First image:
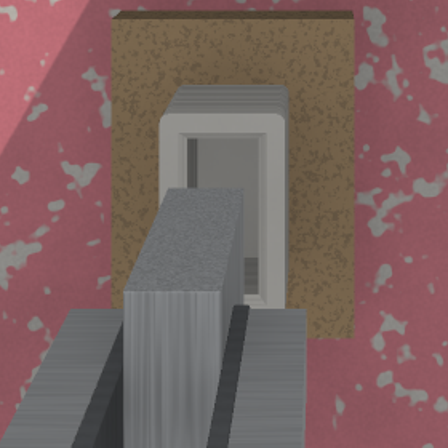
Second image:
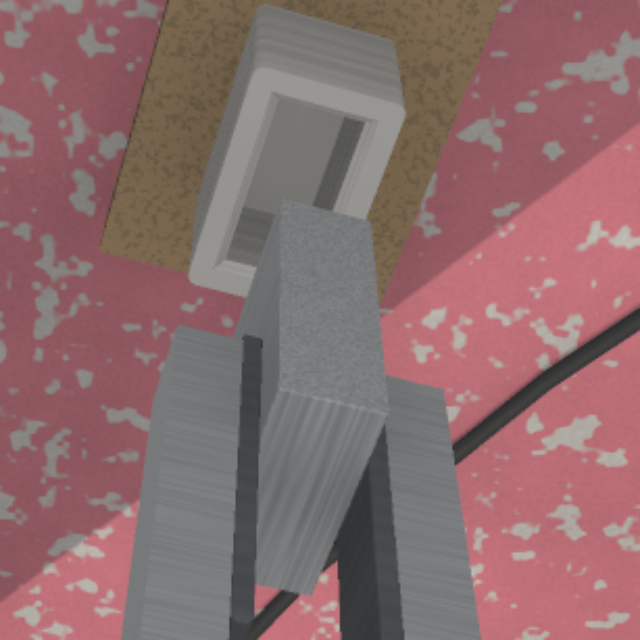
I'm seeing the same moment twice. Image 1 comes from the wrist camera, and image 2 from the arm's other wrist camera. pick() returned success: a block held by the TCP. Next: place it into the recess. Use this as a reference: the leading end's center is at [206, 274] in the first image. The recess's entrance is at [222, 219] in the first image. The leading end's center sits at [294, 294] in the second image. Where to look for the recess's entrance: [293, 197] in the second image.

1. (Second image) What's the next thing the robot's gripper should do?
It's lined up and straight, so guide it straight in.
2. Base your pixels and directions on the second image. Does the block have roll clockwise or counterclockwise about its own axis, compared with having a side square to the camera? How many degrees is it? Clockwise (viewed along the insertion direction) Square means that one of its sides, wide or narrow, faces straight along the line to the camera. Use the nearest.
Clockwise, 17°
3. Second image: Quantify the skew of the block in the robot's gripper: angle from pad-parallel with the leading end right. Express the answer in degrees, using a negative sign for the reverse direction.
0
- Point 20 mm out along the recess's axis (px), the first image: [209, 267]
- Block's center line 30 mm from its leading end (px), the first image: [178, 378]
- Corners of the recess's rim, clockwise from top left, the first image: [186, 140], [258, 140], [258, 297], [186, 297]
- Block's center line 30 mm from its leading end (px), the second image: [295, 459]
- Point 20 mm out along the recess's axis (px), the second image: [293, 279]
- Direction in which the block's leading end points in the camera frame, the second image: [-0.02, -0.50, 0.87]
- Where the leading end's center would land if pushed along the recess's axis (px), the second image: [294, 199]
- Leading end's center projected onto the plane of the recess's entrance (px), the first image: [221, 218]
